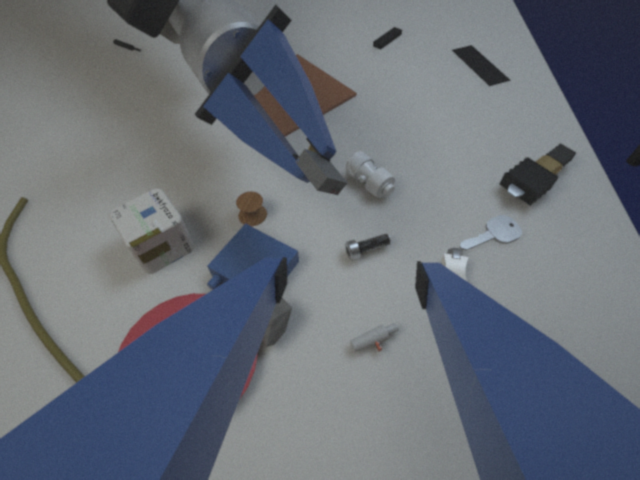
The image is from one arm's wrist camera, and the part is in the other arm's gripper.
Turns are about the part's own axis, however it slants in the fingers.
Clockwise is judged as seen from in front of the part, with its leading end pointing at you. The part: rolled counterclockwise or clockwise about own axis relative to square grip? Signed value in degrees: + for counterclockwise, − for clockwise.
9
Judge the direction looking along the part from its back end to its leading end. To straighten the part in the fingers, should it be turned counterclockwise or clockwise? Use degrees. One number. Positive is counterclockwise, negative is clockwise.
9
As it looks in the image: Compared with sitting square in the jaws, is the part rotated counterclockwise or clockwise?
counterclockwise
